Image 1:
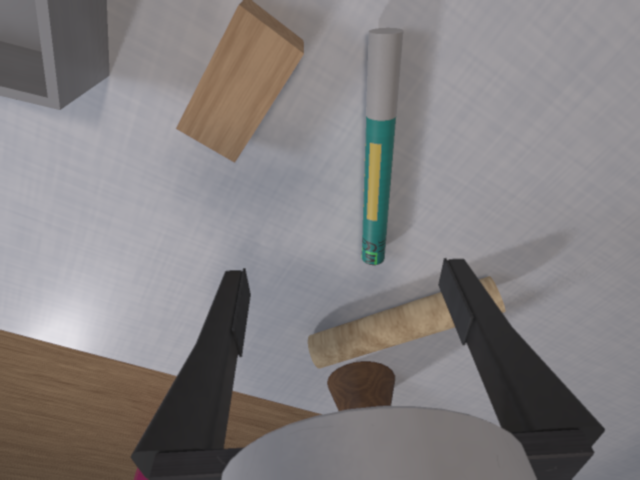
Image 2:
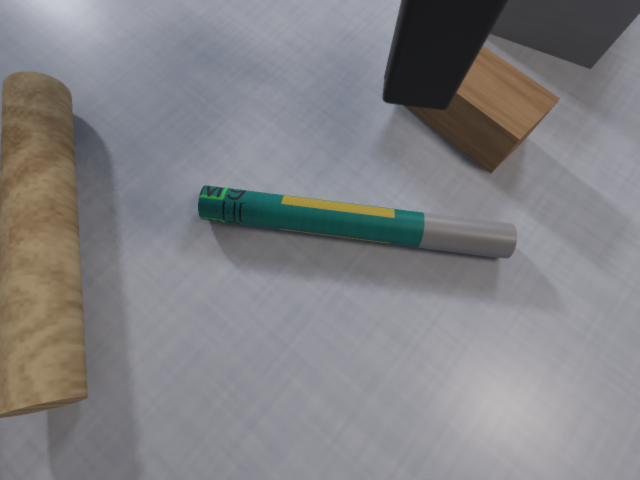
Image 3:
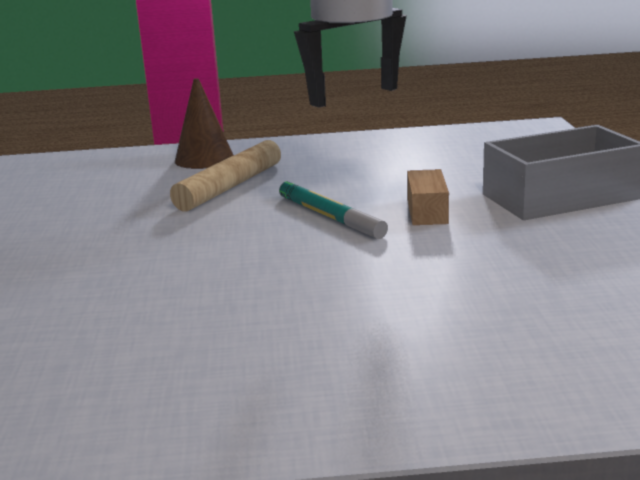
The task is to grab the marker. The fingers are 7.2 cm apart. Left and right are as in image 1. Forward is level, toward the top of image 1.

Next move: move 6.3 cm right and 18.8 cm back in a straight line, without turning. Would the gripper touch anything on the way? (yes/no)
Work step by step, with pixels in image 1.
Path of the gripper's tip: (344, 276) to (426, 478)
Height above the table: 10.5 cm to 10.5 cm
Nothing is in the way.
Answer: no
